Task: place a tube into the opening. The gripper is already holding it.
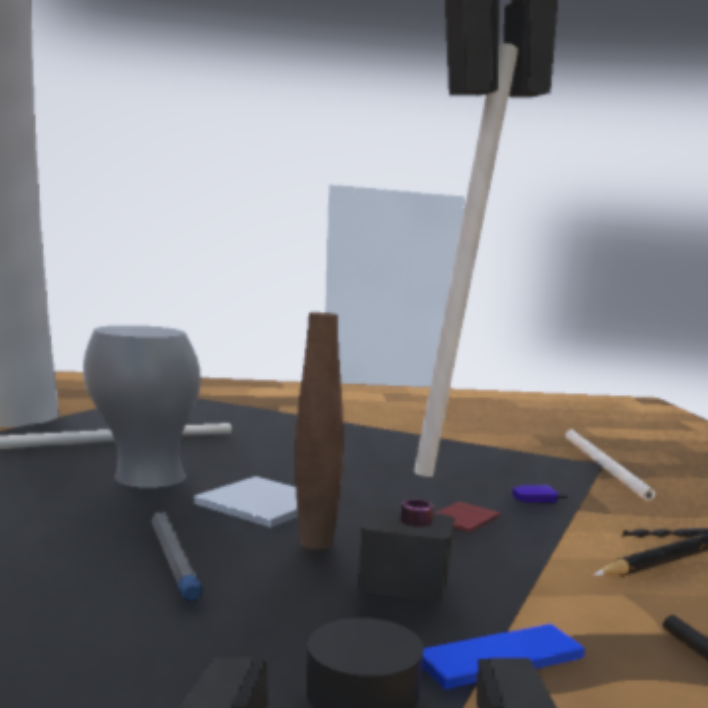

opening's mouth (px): (417, 503)
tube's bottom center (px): (423, 473)
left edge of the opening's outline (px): (406, 502)
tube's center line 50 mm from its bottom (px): (450, 335)
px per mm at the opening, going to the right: 2.6
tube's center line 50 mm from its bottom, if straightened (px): (435, 334)
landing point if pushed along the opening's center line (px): (420, 504)
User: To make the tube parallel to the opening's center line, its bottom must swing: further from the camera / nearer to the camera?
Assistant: further
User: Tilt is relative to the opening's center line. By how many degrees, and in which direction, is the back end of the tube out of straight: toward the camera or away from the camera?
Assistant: 3°, away from the camera
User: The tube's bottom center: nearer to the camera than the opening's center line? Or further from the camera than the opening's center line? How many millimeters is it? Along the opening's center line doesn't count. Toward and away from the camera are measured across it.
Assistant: Hard to tell from this view: probably between 9 mm nearer and 1 mm further. A closer look or another angle would help.
